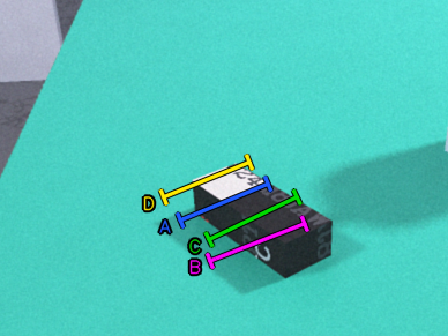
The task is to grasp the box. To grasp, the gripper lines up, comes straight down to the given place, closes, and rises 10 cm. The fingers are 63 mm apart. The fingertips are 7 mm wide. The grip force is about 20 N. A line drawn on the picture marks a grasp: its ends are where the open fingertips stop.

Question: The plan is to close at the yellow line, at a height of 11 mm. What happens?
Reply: The fingers miss it, and close on air.
